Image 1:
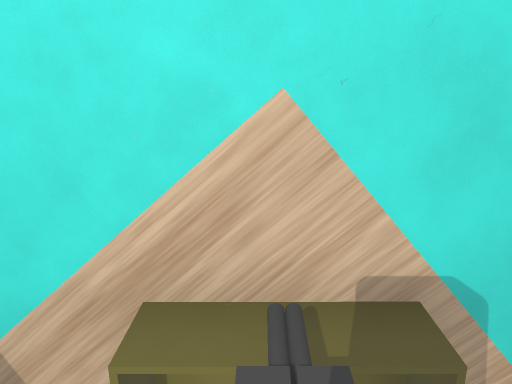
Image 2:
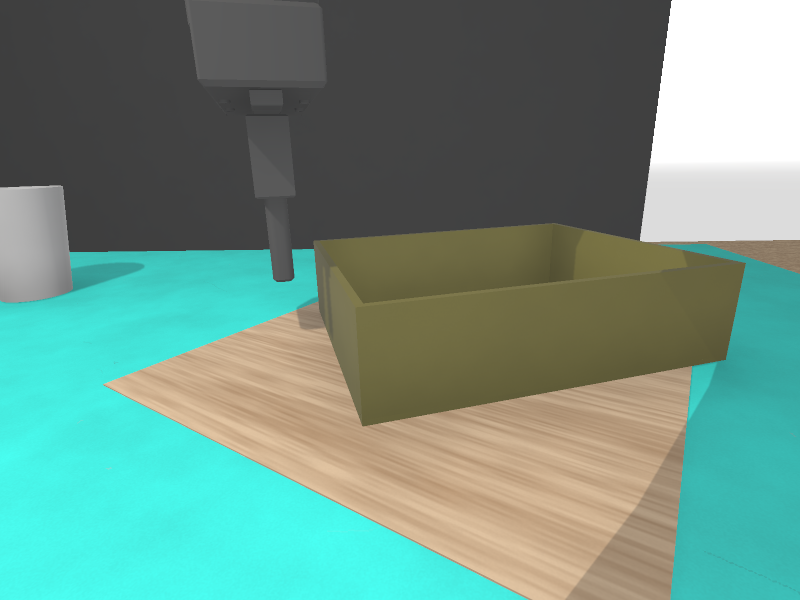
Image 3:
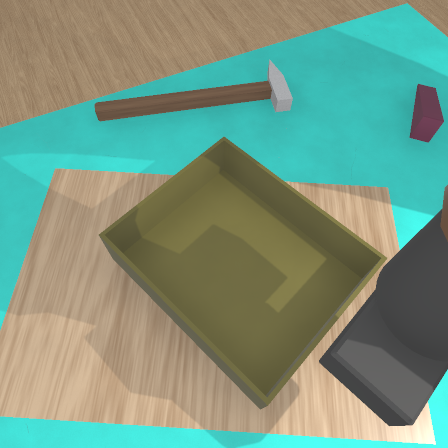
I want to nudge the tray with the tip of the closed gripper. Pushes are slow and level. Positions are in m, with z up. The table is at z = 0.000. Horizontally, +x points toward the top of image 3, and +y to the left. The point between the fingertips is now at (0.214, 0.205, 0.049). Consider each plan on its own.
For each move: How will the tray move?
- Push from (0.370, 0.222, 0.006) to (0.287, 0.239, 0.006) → It slides, and turns clockwise by about 25° (seen from above).
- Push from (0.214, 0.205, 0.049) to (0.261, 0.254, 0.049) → It slides along with almost no turn.
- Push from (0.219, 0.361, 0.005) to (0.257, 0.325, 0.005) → It slides along with almost no turn.
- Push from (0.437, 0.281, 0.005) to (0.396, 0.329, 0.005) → It slides, and turns counterclockwise by about 20° (seen from above).
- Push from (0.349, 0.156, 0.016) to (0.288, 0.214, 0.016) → It slides, and turns clockwise by about 15° (seen from above).
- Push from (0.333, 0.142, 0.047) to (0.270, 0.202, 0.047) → It slides, and turns clockwise by about 15° (seen from above).
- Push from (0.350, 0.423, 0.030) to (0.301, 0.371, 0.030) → It slides, and turns counterclockwise by about 10° (seen from above).
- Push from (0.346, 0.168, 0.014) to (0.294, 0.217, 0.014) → It slides, and turns clockwise by about 15° (seen from above).
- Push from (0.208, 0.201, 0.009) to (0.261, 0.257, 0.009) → It slides along with almost no turn.
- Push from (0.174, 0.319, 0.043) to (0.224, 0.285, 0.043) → It slides, and turns counterclockwise by about 10° (seen from above).
